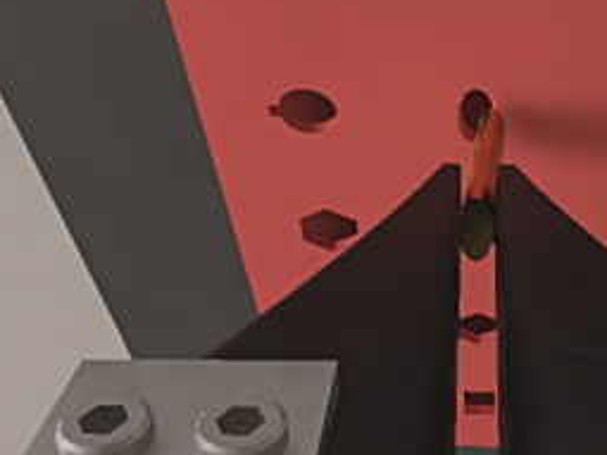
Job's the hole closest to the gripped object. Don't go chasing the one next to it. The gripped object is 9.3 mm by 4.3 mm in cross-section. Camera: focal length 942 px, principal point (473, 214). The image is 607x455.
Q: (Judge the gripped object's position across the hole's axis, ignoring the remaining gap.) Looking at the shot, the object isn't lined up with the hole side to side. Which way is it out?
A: Right

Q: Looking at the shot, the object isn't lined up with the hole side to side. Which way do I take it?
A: Left

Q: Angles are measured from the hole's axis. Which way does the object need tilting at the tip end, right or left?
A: Left

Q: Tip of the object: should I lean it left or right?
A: Left.

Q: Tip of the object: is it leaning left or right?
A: Right.

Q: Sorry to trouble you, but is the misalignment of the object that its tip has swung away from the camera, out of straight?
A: Yes

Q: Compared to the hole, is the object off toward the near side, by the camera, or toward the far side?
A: Toward the far side, 1.2 mm.

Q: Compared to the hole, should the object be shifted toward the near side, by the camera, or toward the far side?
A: Toward the near side, 1.2 mm.

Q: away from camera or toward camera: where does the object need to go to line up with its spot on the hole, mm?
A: toward camera, 1.2 mm
